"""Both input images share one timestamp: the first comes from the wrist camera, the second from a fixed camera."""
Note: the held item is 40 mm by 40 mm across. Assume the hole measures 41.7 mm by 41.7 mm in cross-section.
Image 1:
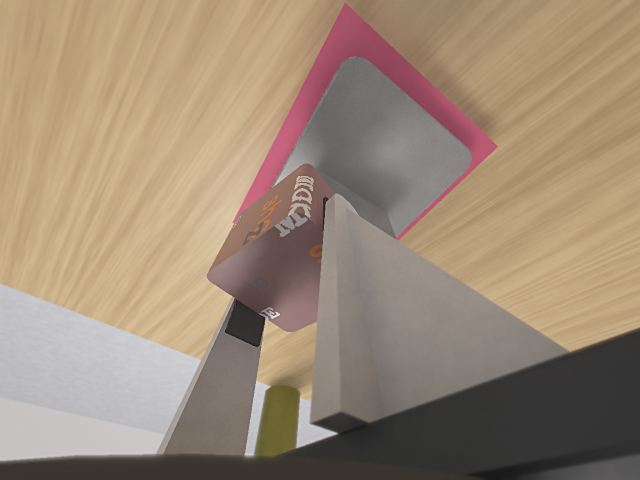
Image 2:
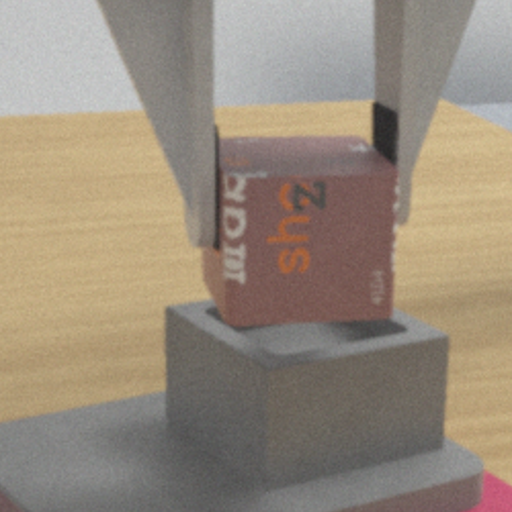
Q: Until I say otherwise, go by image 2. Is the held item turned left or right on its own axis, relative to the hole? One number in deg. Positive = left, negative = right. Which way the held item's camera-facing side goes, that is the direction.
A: 19
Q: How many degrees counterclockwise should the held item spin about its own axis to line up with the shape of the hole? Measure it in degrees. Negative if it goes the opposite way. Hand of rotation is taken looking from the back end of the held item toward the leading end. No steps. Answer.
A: 19
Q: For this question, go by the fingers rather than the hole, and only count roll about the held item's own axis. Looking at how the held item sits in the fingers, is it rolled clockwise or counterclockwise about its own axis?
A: clockwise
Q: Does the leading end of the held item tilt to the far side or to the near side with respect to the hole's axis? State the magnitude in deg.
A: 0 deg
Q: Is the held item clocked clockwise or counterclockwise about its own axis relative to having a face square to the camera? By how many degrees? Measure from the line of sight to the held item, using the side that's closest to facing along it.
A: counterclockwise, 12 deg
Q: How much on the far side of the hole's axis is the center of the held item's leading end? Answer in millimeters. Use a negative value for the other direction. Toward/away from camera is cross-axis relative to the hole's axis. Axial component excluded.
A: -35.4
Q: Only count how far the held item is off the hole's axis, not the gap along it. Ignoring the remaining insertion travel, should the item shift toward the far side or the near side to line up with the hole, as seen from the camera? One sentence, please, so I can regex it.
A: It should shift toward the far side.
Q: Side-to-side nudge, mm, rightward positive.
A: 2.7 mm
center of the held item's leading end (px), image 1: (302, 224)
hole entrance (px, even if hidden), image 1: (329, 254)
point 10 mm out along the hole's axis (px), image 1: (329, 267)
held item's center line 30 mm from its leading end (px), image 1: (294, 274)
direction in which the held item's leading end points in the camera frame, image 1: [0.00, -0.61, 0.80]
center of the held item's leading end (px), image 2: (295, 295)
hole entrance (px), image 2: (305, 319)
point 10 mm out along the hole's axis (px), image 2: (306, 284)
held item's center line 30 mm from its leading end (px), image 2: (297, 174)
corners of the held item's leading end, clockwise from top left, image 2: (200, 274), (355, 268), (396, 318), (227, 326)
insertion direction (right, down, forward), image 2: [-0.04, 0.92, 0.38]
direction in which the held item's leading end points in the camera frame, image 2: [-0.04, 0.92, 0.38]
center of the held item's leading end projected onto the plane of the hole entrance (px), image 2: (293, 366)
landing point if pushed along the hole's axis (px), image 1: (304, 203)
